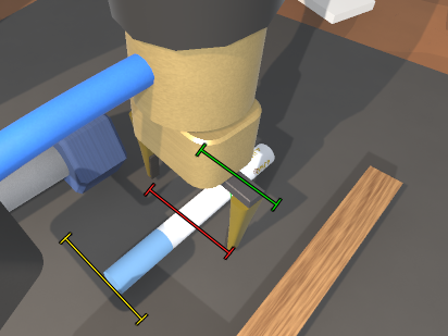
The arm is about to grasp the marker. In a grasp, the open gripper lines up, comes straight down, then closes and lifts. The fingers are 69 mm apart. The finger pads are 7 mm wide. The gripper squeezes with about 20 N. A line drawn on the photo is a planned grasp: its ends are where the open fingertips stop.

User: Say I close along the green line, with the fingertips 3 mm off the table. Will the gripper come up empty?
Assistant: No.
